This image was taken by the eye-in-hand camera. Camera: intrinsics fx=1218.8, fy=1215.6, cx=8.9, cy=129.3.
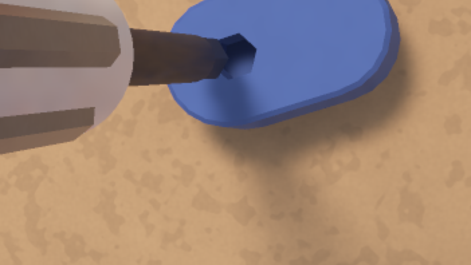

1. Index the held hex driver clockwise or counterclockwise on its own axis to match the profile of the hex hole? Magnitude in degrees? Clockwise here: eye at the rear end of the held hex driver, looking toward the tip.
17 degrees counterclockwise
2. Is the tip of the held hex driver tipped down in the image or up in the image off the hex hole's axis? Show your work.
Tip at (206, 58)
50 mm back along its center line: (103, 56)
If it were straight, that would be at (93, 21)
The difference has a component of 35.5 px down in the image
At about 9.62 px/mm, that's 35.5 / 9.62 = 3.7 mm
Its rear end leans asin(3.7 / 50) = 4° that way, so its tip points up in the image
So: Up
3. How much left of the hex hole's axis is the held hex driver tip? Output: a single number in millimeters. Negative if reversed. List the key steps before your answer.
Tip at (206, 58), hex hole at (233, 56)
Gap along the axis ≈ 7.5 mm
Pushed straight in, it lands at (218, 62)
Its miss has a component of 15.2 px left
Scale that way ≈ 6.76 px/mm
Offset = 15.2 / 6.76 = 2.2 mm
So: +2.2
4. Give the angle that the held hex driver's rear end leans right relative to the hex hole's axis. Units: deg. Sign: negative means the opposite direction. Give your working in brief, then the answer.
Tip at (206, 58)
50 mm back along its center line: (103, 56)
If it were straight, that would be at (93, 21)
The difference has a component of 10.3 px right
At about 9.21 px/mm, that's 10.3 / 9.21 = 1.1 mm
Its rear end leans asin(1.1 / 50) = 1° that way, so its tip points left
So: +1
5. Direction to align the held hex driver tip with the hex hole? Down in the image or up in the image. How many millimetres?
0.9 mm up
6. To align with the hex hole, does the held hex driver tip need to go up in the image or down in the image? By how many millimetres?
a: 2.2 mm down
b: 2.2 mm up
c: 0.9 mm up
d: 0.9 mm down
c
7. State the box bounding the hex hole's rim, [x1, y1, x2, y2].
[211, 33, 256, 79]
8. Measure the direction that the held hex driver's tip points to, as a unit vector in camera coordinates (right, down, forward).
[0.36, -0.05, 0.93]
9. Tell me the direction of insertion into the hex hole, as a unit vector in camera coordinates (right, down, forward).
[0.38, 0.02, 0.92]
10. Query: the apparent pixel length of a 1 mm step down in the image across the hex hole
6.8
